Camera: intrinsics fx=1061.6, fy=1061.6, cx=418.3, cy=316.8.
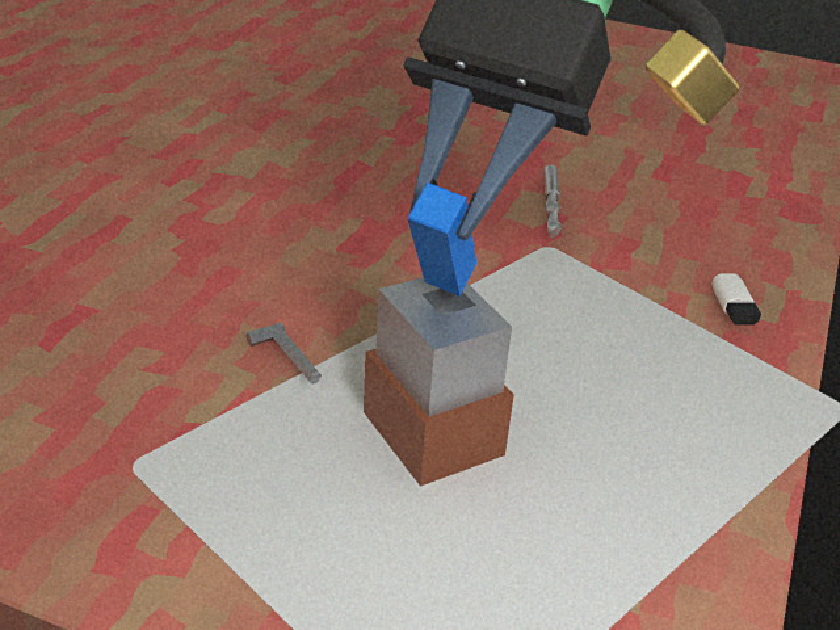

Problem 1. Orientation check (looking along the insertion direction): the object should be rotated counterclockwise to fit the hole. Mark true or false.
False
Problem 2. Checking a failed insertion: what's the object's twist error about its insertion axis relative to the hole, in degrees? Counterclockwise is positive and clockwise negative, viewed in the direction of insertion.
33.1°
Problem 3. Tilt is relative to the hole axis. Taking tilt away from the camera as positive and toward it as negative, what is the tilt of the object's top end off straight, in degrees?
-32.4°
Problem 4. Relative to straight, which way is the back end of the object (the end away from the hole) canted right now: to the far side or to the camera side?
Camera side
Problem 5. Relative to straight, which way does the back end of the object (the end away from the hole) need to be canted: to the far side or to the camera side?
Far side
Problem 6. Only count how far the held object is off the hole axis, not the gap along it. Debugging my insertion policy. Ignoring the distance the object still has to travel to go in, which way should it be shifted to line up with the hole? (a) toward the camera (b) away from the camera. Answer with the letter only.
a
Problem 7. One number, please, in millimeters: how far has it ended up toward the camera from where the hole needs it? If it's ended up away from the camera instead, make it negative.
-10 mm
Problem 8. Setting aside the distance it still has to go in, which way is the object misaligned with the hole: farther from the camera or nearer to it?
Farther
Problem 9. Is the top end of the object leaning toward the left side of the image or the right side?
Left side
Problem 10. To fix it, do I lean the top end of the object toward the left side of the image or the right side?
Right side
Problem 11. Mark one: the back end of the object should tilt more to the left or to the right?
right
